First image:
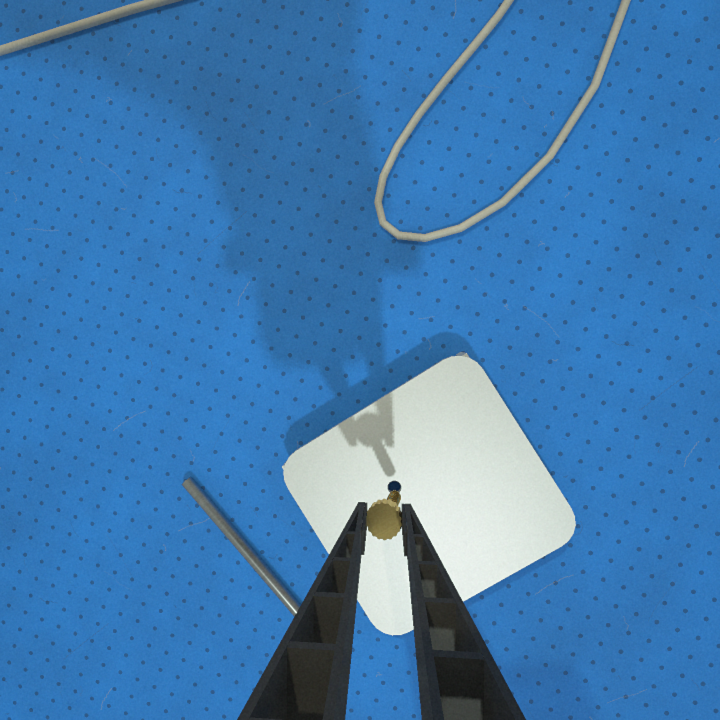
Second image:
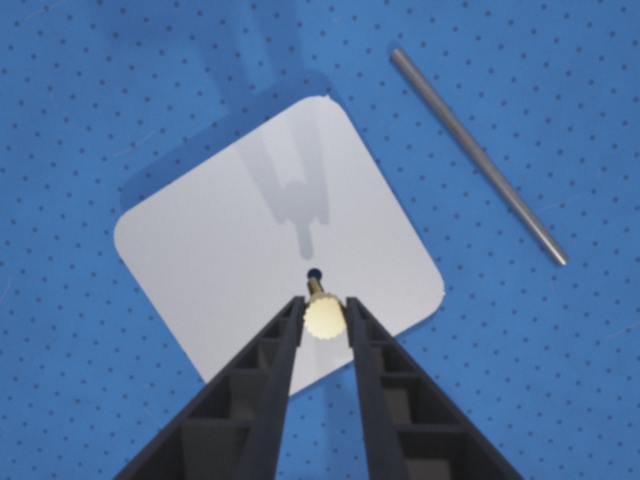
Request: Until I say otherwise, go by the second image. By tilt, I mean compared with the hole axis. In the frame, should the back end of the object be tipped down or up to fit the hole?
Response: up
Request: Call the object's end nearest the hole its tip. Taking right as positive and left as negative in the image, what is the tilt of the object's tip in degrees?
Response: -9°
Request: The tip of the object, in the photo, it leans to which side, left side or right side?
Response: left
